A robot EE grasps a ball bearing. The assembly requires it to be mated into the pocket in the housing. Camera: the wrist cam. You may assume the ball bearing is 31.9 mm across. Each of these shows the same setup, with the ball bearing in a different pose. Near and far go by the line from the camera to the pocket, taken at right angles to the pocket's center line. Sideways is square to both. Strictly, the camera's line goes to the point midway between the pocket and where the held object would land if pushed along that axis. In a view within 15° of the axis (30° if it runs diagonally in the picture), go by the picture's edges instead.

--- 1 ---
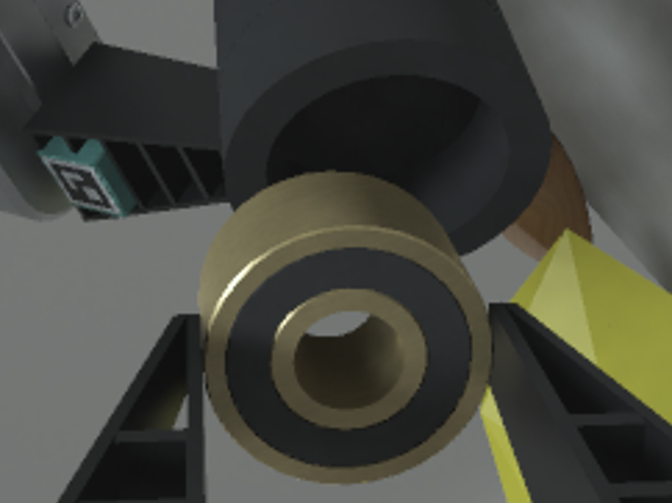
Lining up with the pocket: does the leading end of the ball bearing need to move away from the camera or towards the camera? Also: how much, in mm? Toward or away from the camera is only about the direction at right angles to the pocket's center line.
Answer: 0.4 mm towards
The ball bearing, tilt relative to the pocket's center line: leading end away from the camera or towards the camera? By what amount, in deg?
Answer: 21° away
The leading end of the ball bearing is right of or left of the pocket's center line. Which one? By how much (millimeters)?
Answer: 10.3 mm left
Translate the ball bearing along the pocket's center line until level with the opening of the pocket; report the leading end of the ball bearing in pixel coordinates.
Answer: (312, 184)

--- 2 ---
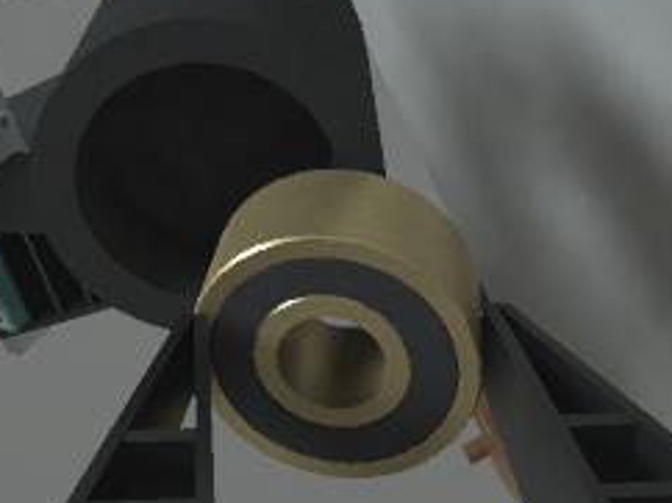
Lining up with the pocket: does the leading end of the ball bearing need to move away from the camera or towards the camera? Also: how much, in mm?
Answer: 10.4 mm towards
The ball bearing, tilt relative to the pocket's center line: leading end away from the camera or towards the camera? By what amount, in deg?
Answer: 1° towards
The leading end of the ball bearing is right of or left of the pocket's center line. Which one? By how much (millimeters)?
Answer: 17.6 mm right
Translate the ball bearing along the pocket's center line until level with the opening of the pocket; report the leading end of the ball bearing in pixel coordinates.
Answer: (342, 268)

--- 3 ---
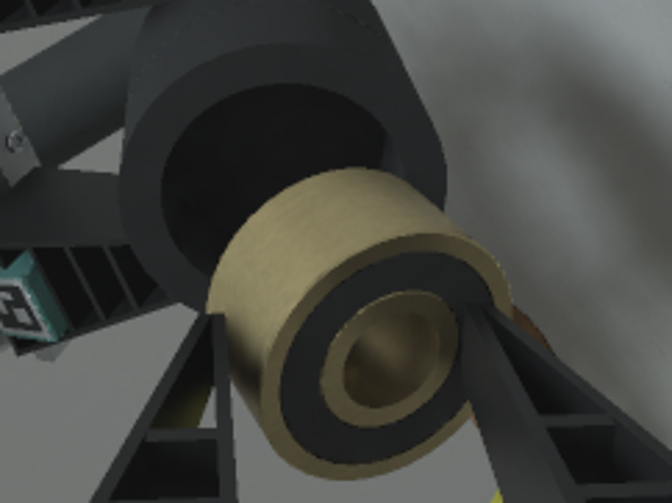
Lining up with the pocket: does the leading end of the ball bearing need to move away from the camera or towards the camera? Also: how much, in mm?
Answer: 4.5 mm towards
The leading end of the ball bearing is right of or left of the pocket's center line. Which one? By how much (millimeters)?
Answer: 3.5 mm right
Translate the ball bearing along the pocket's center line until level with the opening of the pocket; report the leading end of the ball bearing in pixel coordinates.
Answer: (313, 218)

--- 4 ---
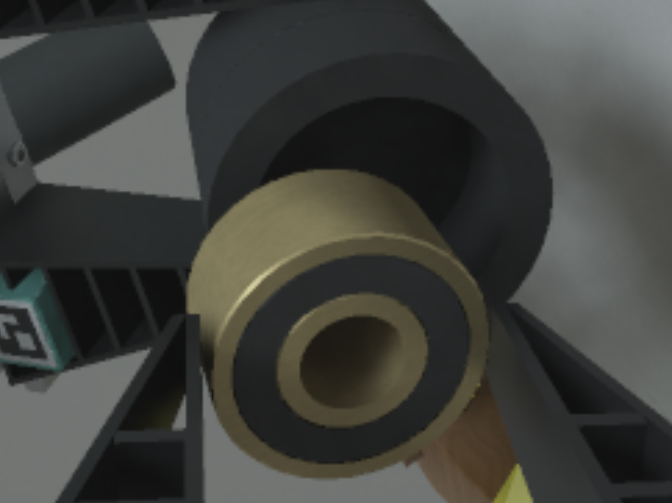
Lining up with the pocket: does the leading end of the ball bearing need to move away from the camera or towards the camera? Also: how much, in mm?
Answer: 2.3 mm towards
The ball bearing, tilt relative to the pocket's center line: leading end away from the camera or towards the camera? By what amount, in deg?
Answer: 2° towards
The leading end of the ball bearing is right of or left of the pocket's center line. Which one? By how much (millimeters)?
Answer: 10.7 mm left
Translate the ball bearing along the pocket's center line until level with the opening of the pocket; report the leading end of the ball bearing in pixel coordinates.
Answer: (307, 261)

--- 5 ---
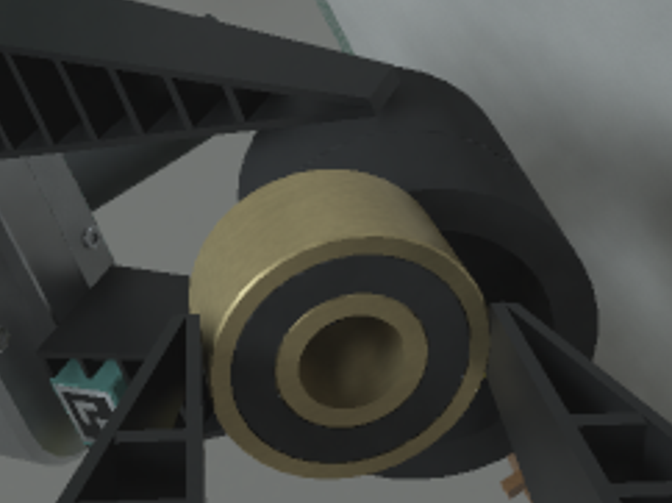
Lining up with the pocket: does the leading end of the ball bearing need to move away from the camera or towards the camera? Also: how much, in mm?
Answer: 13.9 mm away
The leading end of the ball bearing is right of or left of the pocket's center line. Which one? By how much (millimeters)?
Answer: 11.0 mm left
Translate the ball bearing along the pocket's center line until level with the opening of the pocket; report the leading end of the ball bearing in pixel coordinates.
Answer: (315, 273)

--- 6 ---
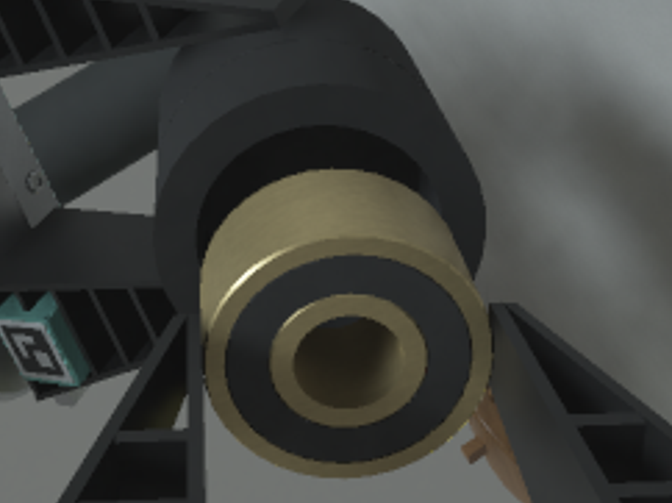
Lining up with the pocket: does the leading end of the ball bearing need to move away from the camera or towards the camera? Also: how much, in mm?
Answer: 0.0 mm
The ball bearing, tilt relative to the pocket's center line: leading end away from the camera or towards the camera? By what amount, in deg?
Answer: 0°
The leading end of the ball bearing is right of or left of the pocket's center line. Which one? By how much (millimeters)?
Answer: 0.0 mm
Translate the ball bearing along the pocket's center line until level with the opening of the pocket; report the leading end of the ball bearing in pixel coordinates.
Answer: (319, 238)

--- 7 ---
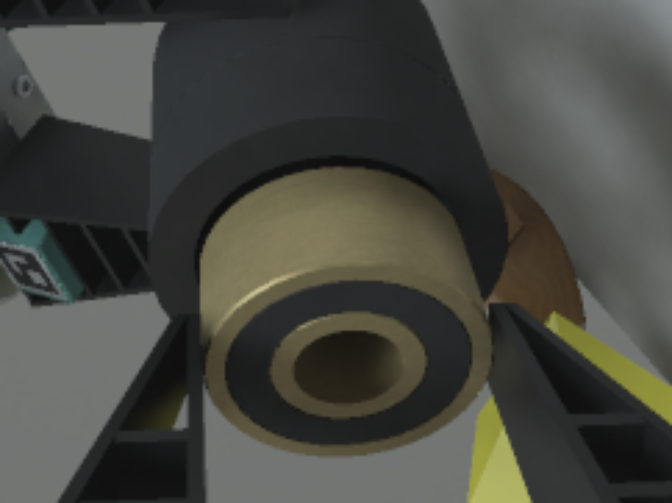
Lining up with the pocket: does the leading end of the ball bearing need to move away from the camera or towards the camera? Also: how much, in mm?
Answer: 0.2 mm away
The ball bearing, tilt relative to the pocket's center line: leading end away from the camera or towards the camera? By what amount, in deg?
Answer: 0°
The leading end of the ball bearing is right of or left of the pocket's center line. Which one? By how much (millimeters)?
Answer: 0.2 mm right
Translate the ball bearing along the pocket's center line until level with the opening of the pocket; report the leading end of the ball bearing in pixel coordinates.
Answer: (329, 257)

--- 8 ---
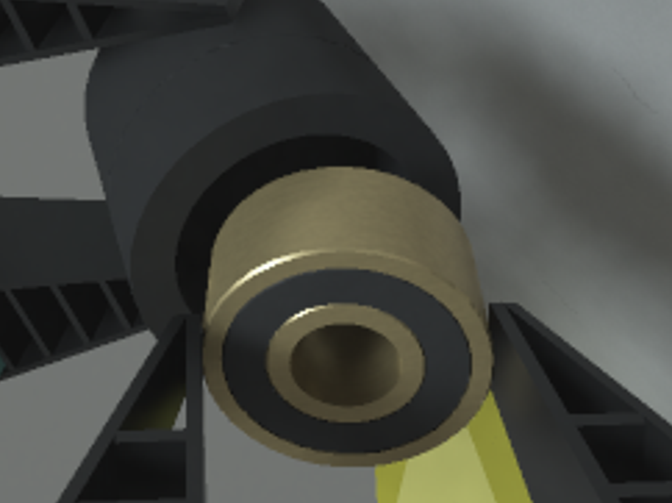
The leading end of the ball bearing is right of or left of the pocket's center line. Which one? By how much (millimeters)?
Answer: 2.6 mm right
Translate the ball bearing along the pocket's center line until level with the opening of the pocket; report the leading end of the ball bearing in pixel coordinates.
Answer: (321, 240)
